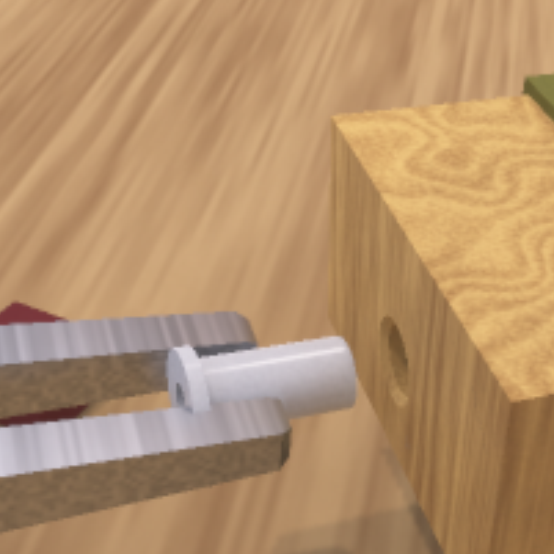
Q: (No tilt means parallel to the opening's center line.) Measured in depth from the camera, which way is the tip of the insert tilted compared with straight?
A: Away from the camera

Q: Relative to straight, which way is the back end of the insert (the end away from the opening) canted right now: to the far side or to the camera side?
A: Camera side

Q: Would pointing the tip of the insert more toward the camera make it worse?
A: No
